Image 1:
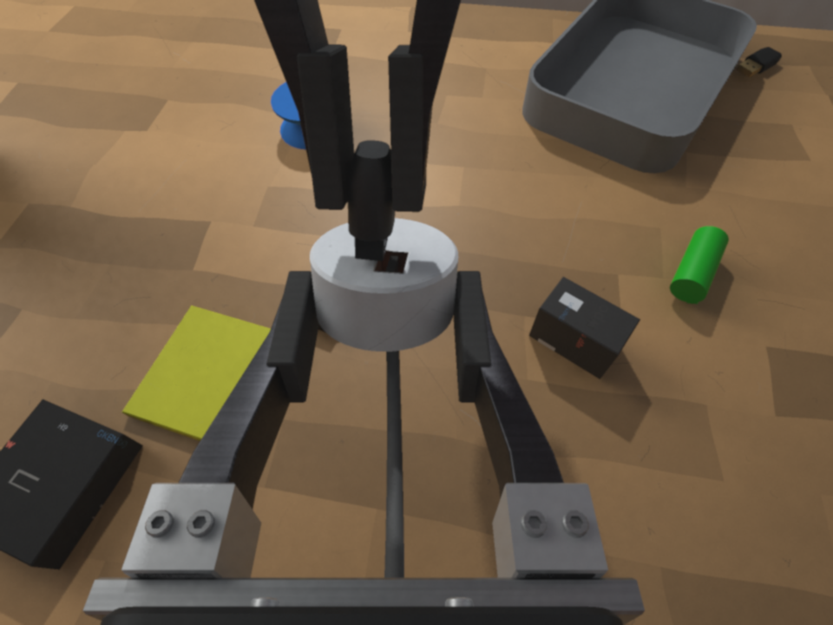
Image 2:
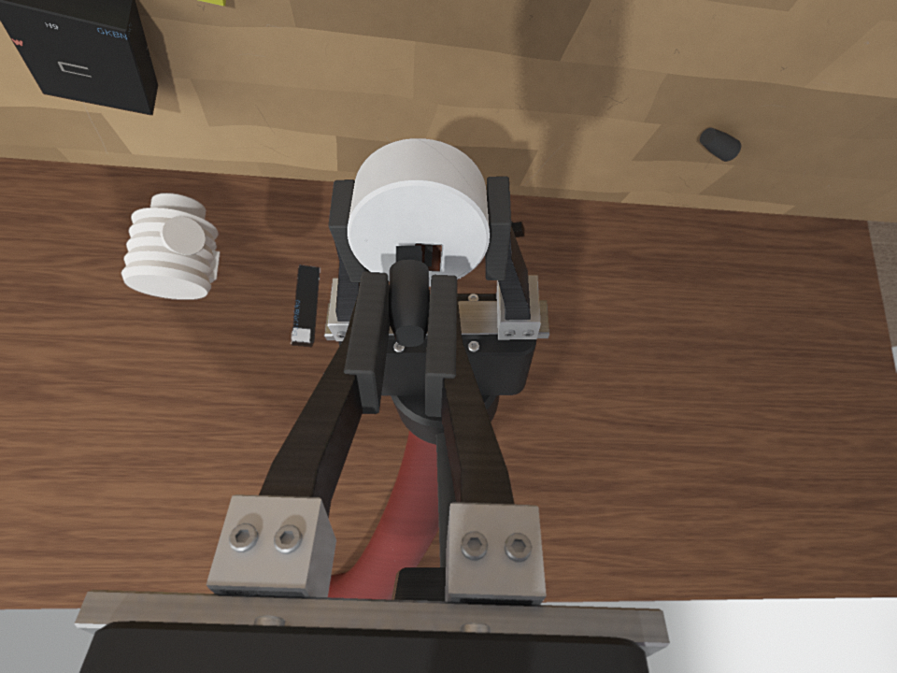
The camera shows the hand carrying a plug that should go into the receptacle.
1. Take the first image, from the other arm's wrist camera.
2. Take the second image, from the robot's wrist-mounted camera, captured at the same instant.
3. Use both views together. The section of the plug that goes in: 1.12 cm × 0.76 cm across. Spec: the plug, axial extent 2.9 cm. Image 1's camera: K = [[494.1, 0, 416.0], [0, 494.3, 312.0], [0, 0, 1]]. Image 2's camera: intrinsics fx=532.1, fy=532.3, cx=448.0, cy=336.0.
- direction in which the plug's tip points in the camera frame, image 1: [-0.06, 0.76, 0.65]
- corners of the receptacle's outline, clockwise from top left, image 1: (381, 250), (408, 252), (403, 273), (374, 271)
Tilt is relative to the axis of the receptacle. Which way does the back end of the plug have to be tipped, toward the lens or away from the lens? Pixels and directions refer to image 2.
Toward the lens
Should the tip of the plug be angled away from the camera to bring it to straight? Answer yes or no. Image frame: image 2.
yes
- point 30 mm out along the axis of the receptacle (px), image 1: (391, 153)
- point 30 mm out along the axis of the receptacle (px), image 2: (426, 335)
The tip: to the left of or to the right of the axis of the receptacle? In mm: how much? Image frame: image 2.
6 mm left
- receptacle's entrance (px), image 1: (391, 261)
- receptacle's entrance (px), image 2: (428, 258)
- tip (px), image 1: (371, 249)
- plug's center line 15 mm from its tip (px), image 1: (372, 200)
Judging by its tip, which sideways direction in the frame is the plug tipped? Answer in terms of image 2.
Left
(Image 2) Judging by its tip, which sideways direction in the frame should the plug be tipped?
Right
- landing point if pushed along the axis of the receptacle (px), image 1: (372, 256)
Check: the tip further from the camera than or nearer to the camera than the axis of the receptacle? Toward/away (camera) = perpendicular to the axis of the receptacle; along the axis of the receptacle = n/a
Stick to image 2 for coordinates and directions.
nearer
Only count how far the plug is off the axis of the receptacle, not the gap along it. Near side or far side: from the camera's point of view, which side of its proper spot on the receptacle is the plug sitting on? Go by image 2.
Near side
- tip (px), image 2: (409, 257)
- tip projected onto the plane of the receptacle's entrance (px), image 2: (409, 252)
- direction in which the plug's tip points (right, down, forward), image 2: [-0.05, -0.84, 0.54]
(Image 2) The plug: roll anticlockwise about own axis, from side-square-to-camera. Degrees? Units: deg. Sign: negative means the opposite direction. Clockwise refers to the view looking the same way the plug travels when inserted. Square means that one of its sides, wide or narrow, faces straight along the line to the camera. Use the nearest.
+1
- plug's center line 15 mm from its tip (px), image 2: (409, 296)
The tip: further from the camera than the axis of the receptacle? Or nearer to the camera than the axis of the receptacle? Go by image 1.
further
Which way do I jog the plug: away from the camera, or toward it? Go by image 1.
toward
